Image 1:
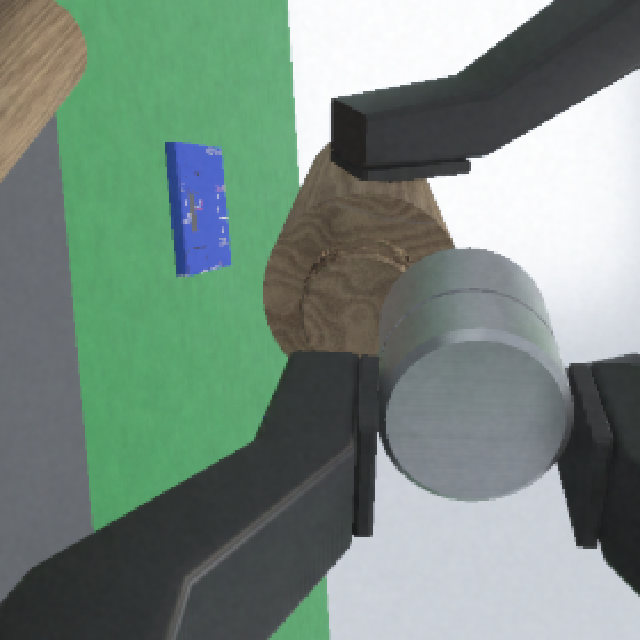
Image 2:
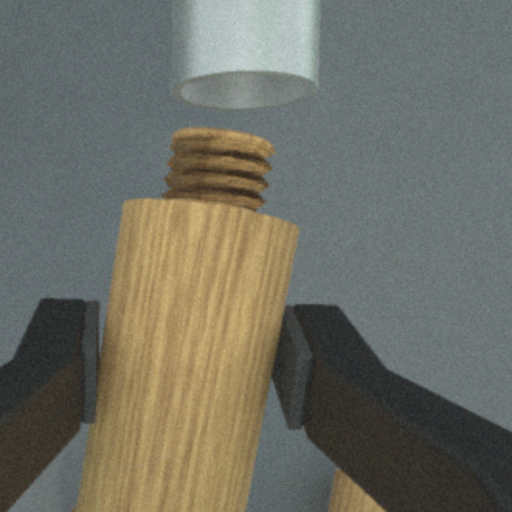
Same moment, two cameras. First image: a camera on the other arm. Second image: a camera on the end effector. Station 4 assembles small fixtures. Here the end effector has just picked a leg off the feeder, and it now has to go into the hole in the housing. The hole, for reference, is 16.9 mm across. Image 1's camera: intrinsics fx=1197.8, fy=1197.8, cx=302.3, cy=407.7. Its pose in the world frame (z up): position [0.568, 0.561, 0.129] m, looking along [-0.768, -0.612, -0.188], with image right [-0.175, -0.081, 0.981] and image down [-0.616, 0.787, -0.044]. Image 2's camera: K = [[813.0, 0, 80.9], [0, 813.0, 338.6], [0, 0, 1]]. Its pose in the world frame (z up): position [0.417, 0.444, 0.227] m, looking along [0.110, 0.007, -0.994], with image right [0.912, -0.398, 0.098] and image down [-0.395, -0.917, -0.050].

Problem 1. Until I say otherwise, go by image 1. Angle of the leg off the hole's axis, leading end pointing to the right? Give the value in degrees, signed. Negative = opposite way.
1
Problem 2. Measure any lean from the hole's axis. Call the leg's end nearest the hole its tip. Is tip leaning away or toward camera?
toward
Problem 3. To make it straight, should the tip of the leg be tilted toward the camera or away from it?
The tip should be tilted 8° away from the camera.
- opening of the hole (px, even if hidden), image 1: x=463, y=326
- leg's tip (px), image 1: x=363, y=317
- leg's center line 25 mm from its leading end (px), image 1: x=364, y=272
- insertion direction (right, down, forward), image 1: [-0.07, 0.46, -0.89]
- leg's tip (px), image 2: x=223, y=140
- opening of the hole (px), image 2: x=243, y=92
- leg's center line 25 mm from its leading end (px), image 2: x=195, y=304
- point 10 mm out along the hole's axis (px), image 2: x=240, y=166
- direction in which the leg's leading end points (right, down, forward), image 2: [0.16, -0.99, -0.05]
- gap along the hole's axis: 0.4 cm
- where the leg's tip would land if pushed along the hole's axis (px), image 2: x=224, y=113
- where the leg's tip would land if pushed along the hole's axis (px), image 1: x=362, y=330
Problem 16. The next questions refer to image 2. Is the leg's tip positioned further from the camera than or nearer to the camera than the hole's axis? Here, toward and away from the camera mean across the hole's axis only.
further
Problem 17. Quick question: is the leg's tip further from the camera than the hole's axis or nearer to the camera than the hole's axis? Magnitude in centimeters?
1.1 cm further
